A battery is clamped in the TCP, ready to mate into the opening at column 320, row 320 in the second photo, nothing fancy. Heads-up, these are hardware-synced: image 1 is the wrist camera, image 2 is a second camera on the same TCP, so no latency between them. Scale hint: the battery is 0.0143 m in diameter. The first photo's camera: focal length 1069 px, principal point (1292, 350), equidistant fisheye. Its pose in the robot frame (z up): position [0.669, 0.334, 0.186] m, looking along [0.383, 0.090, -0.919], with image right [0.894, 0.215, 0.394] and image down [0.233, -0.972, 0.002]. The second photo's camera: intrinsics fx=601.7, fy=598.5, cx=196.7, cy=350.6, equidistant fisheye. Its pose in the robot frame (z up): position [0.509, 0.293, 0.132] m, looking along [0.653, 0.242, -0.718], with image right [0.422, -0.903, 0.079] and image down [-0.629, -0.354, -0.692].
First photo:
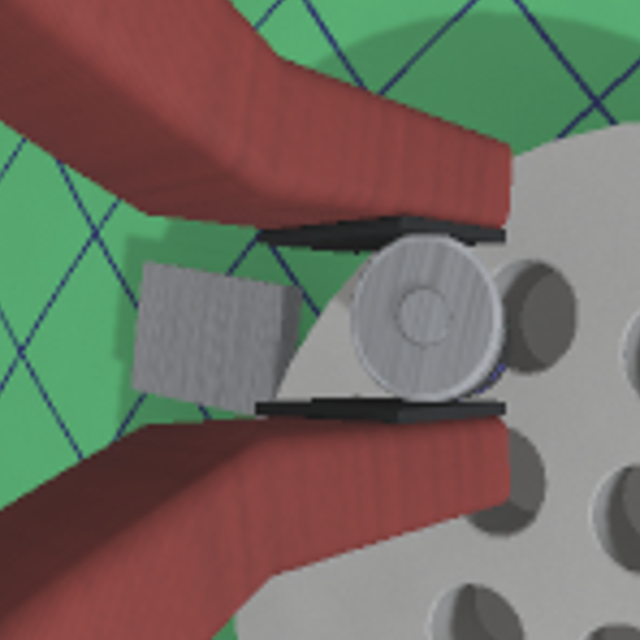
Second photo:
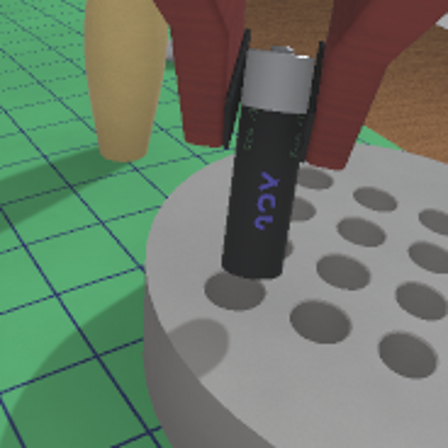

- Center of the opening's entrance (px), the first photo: (494, 480)
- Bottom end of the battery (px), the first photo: (461, 341)
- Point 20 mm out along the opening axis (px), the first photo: (444, 499)
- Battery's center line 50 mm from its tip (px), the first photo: (424, 317)
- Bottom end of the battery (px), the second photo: (251, 269)
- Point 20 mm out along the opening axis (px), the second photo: (339, 255)
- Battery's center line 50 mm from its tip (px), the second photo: (281, 52)
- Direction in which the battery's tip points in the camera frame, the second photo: [-0.10, 0.87, 0.47]
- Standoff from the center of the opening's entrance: 11 mm
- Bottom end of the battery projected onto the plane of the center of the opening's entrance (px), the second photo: (244, 305)
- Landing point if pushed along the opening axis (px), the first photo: (489, 342)
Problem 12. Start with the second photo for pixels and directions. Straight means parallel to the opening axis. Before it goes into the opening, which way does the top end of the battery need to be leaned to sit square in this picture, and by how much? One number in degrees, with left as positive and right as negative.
-3°
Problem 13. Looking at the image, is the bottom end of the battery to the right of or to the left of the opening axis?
Left
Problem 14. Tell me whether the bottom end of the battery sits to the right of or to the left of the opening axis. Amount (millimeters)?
Left, 19 mm
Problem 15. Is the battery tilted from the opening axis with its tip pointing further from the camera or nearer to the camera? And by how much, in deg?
Nearer, 17°
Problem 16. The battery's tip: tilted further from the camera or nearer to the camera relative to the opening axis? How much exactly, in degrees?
Nearer, 17°
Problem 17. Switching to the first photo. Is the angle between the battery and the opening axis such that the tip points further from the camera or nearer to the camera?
Further
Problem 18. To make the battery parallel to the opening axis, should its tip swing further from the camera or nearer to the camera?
Nearer
